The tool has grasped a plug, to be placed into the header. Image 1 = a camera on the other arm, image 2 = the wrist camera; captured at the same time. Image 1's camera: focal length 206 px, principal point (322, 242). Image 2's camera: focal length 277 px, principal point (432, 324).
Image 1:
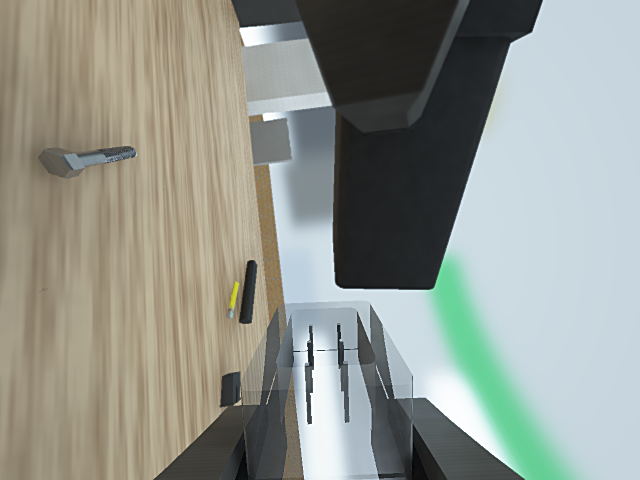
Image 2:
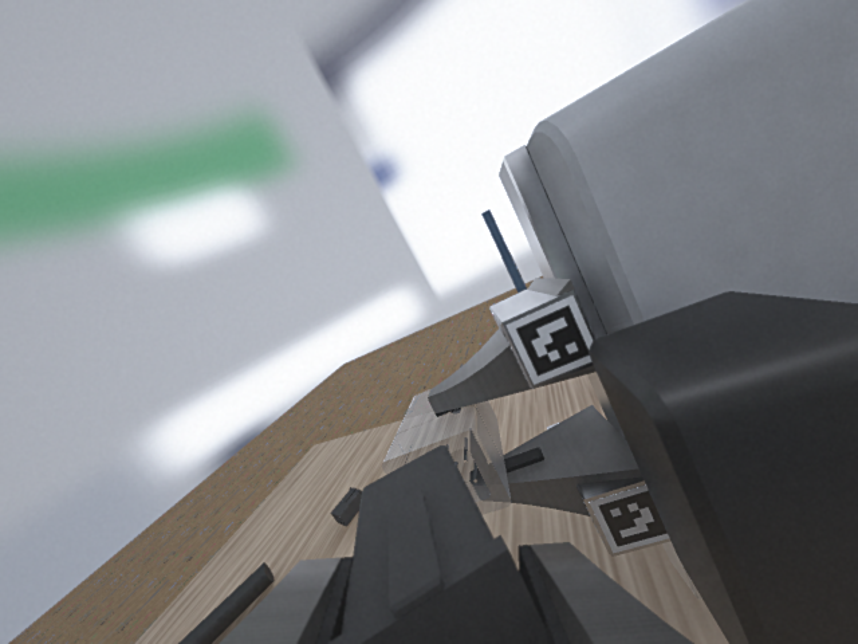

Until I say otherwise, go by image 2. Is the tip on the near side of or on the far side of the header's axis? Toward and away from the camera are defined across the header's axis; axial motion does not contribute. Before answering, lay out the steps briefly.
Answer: Image 2: tip at (418, 496), header at (445, 484)
Image 1: tip at (373, 256), header at (324, 330)
Let g be the gap along the axis, d the offset away from image 2's camera, and s the offset to the right in image 2
s ≈ -5.4 mm
In image 2 it looks 3.0 mm out along the axis: 0.65 g + 0.76 d + 0.04 s = 3.0
In image 1 it looks 9.3 mm across the axis (right is positive): -0.81 d - 0.58 s = 9.3
Solving: g = 13.9 mm, d = -7.6 mm
Final answer: Near side
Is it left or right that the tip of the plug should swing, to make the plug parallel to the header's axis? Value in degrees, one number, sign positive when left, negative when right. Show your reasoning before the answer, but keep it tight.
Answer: Tip at (418, 496)
20 mm back along its center line: (436, 587)
If it were straight, that would be at (389, 614)
The difference has a component of 41.1 px right
At about 7.65 px/mm, that's 41.1 / 7.65 = 5.4 mm
Its back end leans asin(5.4 / 20) = 16° that way, so its tip points left
Final answer: -16
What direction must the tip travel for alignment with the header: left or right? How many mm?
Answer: Right, 5.4 mm
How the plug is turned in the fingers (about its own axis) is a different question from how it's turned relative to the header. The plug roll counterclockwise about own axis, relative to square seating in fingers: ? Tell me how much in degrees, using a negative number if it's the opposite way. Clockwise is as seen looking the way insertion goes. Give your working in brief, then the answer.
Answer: Across its tip, its midline runs from (375, 520) to (459, 472)
Square in the fingers, that would run from (370, 503) to (463, 489)
So it's rolled about 22° counterclockwise
Final answer: 22
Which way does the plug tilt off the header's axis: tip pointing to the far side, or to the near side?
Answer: Far side
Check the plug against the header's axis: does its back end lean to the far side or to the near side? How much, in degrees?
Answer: Near side, 14 degrees
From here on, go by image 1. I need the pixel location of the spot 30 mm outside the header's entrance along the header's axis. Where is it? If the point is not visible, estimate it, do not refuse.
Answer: (318, 166)
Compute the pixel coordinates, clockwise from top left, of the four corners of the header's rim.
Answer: (292, 309), (355, 307), (378, 363), (273, 368)
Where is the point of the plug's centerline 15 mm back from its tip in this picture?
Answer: (384, 170)
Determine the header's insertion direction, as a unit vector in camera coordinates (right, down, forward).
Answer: [0.04, 0.99, 0.11]
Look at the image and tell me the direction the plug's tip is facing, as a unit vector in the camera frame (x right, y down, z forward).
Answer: [0.00, 0.89, 0.45]
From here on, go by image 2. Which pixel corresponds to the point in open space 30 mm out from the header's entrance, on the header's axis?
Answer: (425, 632)
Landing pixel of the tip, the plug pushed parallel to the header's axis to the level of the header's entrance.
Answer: (428, 453)
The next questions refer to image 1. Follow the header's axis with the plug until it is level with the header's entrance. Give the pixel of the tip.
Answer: (373, 328)
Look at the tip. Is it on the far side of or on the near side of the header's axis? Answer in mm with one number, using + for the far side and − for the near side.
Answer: 1.2
